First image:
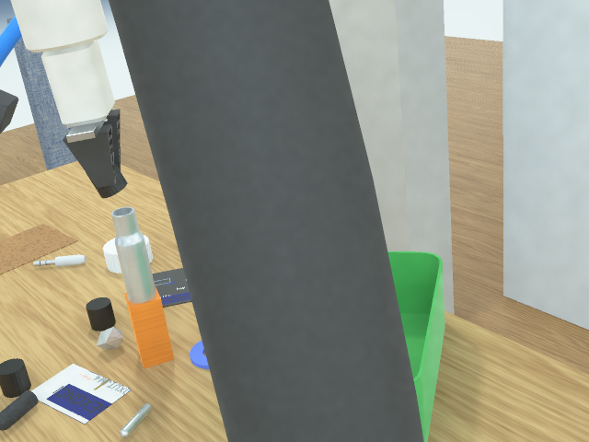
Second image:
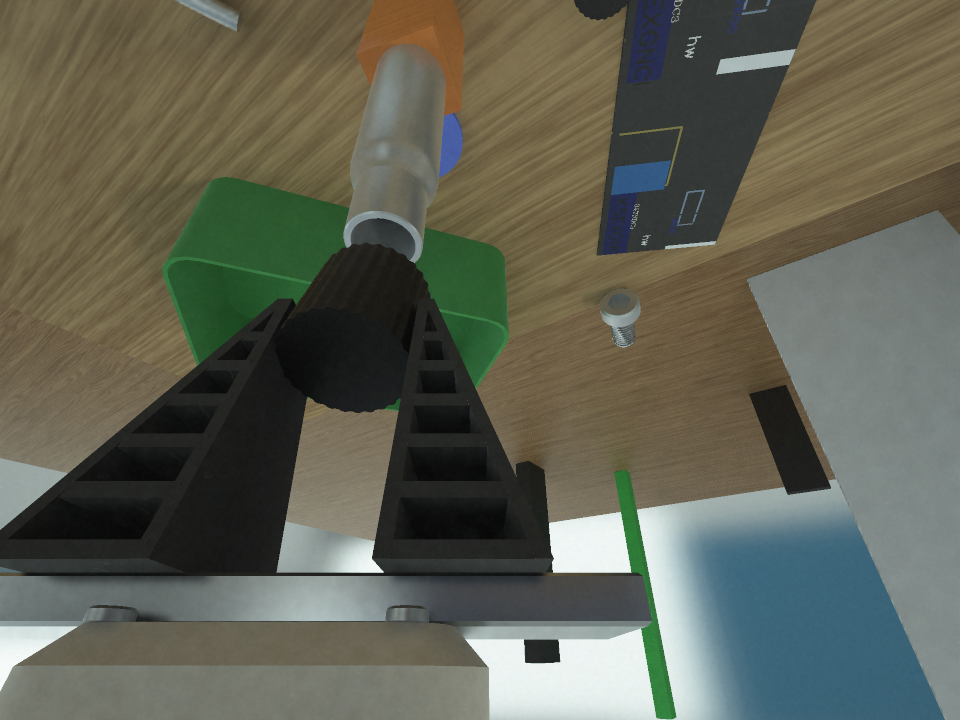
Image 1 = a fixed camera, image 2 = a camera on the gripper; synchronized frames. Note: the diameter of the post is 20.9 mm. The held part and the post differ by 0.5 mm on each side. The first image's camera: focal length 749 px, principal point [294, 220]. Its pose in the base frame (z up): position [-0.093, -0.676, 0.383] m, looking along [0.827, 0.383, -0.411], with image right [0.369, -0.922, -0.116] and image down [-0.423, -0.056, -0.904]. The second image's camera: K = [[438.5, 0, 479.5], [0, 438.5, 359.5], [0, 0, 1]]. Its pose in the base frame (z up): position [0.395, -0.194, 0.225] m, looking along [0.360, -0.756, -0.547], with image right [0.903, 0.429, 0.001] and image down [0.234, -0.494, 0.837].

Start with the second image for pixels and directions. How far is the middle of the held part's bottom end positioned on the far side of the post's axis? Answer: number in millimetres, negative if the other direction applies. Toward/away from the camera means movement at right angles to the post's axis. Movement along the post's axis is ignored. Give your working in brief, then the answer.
The second image: leading end at [376, 294], post at [383, 244]
The first image: leading end at [114, 189], post at [122, 211]
Let g be the gap along the axis, d the offset away from the second image's camera, and s the offset to the right in the second image
s ≈ 0.3 mm
In the second image it looks 11.7 mm out along the axis: 0.69 g + 0.73 d = 11.7
In the first image it looks 20.1 mm out along the axis: 0.93 g - 0.18 d + 0.31 s = 20.1
Solving: g = 20.8 mm, d = -3.6 mm
Final answer: -3.6
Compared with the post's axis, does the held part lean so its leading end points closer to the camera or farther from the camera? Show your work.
If it were straight, the held part would be seen about 50° from end-on
It's seen about 34° from end-on
Its tail end leans 50 - 34 = 16° closer to the camera, so its leading end points farther from the camera
Final answer: Farther
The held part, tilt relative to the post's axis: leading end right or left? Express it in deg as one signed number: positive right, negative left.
8
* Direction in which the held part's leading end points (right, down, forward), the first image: [0.41, 0.80, 0.44]
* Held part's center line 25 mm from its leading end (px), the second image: [346, 361]
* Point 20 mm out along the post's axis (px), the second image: [373, 301]
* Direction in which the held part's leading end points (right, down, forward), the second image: [0.05, -0.63, 0.78]
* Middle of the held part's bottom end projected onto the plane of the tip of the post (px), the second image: [386, 234]
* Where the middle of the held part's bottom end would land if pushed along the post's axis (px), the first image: [119, 211]
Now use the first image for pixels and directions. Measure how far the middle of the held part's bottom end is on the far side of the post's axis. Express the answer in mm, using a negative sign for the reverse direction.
2.1
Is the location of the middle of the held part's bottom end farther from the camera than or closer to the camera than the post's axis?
Farther
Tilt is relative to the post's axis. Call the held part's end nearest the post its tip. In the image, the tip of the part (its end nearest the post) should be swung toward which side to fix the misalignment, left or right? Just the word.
left
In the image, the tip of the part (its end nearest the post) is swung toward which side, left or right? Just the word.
right
